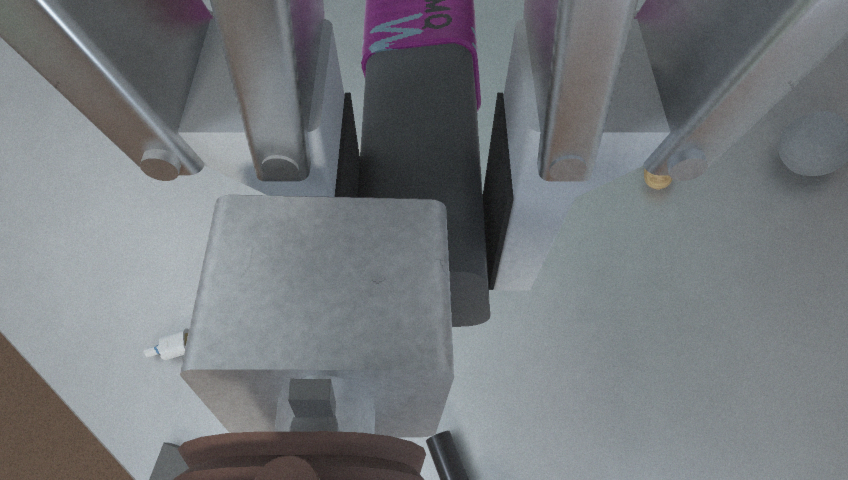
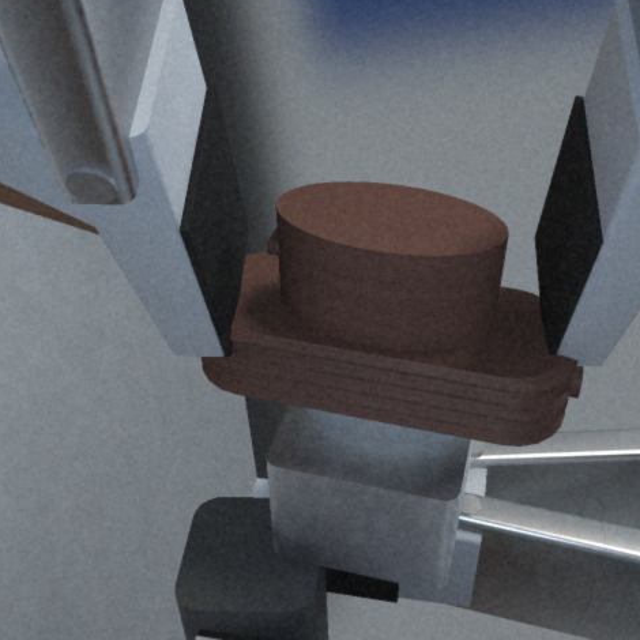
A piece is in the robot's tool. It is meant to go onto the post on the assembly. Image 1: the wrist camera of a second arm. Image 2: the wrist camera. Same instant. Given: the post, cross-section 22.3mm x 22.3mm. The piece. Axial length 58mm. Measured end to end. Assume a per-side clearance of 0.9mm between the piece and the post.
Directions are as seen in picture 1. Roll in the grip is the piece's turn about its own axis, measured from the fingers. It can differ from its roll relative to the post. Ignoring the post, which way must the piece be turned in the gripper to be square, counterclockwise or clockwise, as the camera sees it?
It must be turned counterclockwise in the gripper.
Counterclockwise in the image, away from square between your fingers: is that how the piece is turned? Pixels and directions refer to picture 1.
No
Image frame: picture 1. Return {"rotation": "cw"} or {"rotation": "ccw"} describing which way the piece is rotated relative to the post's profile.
{"rotation": "cw"}
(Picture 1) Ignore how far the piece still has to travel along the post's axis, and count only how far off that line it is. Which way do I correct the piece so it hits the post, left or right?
right
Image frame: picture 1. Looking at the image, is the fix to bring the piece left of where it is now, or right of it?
The fix is to bring it right.
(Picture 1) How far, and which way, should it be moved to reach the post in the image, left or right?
14 mm right
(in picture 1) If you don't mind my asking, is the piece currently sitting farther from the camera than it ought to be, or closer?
closer
